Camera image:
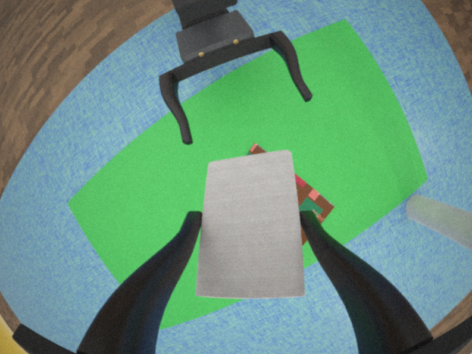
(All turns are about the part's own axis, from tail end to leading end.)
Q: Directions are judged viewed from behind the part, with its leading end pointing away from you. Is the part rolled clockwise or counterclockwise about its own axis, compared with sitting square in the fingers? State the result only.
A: counterclockwise
